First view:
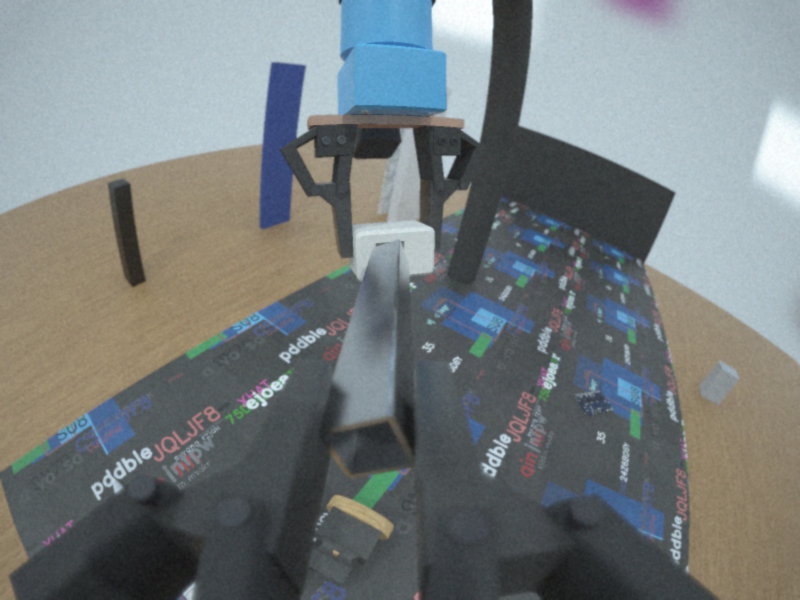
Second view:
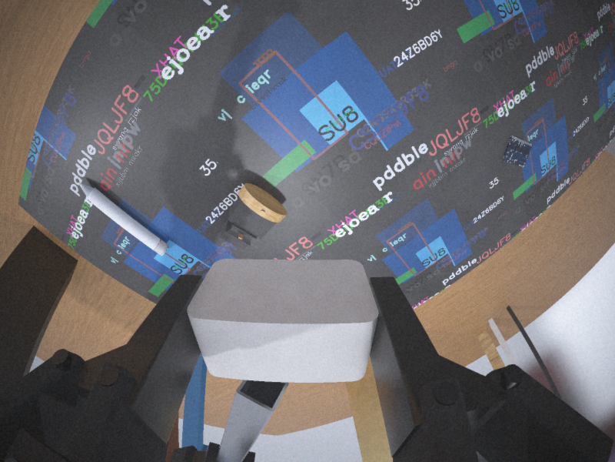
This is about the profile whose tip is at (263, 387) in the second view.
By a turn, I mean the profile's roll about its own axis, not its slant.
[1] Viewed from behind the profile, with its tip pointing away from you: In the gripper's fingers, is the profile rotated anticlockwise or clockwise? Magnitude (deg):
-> Anticlockwise, 19 deg
